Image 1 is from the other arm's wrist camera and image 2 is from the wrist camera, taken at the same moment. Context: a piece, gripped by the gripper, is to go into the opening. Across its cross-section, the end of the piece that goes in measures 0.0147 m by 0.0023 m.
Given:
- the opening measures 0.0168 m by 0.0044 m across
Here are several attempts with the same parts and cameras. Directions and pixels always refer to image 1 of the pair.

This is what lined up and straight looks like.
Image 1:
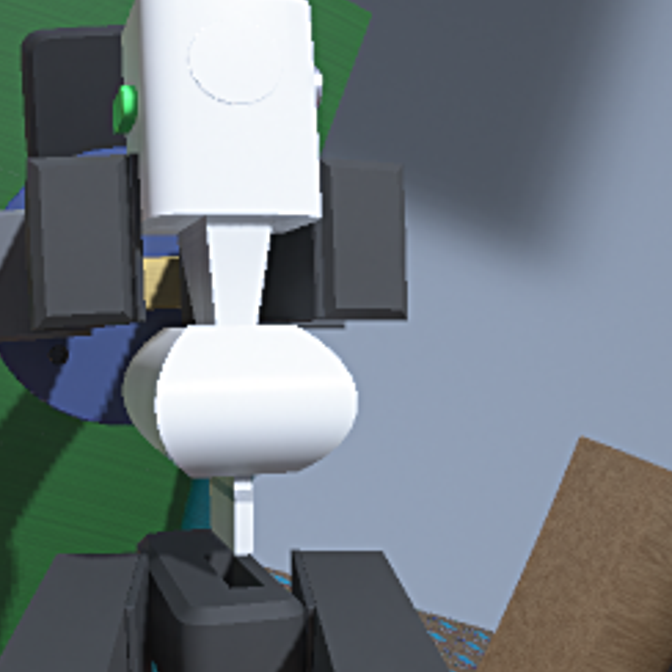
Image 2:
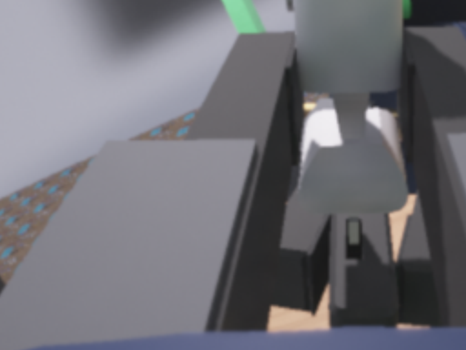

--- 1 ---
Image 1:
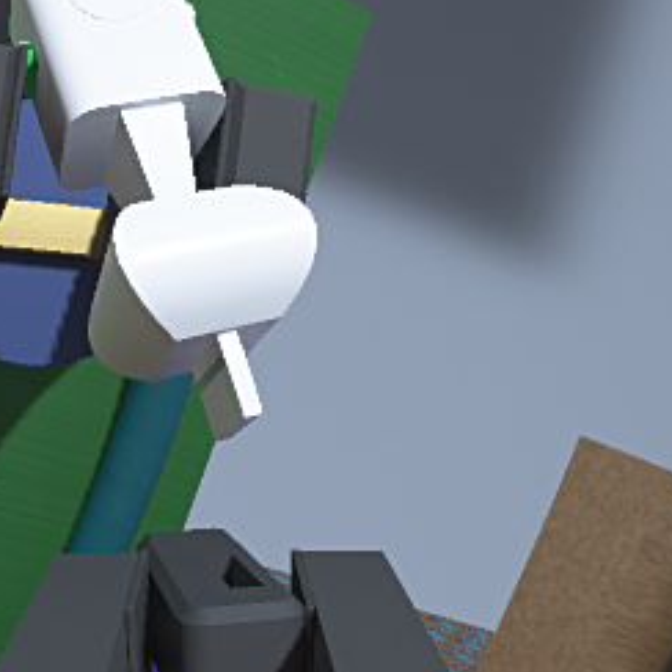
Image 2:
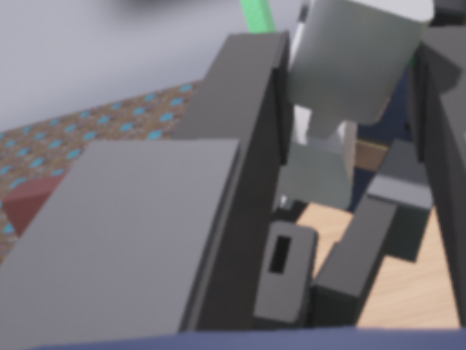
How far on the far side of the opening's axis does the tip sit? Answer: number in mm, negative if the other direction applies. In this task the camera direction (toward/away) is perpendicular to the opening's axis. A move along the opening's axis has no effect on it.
-4.8
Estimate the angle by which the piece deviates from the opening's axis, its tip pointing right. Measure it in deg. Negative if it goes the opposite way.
16
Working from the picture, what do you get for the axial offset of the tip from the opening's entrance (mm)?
19.7 mm

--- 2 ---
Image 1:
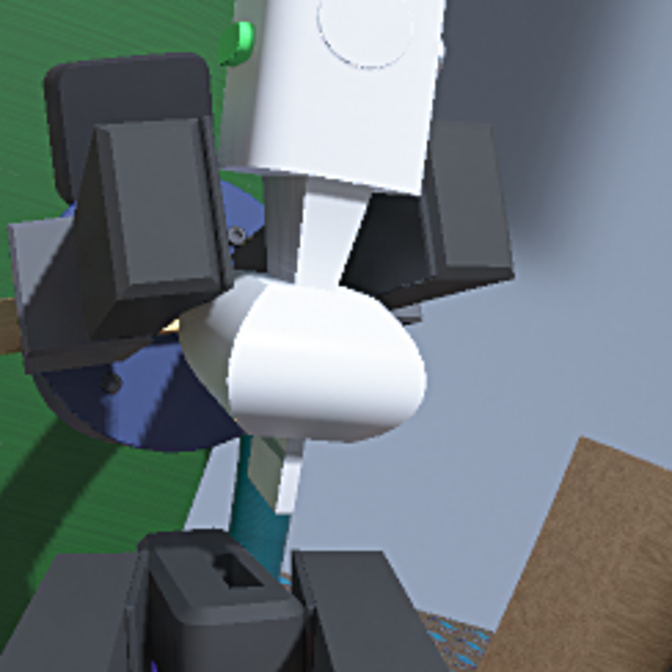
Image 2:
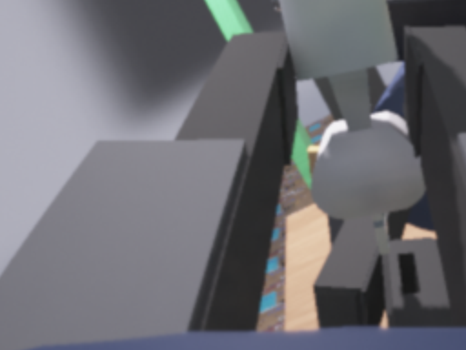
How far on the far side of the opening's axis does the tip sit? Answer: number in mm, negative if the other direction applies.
1.8
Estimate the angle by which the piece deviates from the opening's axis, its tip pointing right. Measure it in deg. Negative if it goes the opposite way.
-9
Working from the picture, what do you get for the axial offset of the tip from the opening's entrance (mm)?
10.0 mm

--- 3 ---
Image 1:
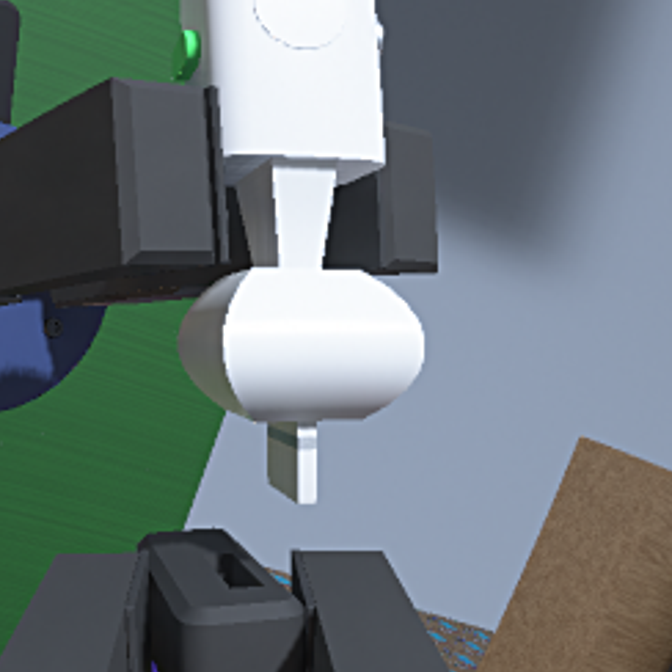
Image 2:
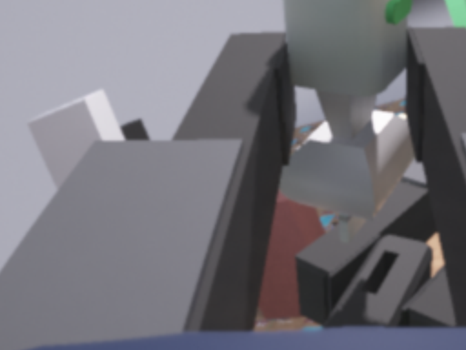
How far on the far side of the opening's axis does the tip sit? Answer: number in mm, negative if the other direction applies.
-0.8
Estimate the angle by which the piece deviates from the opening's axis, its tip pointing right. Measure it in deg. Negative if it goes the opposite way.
0
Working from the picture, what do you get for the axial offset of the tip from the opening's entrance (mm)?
10.6 mm
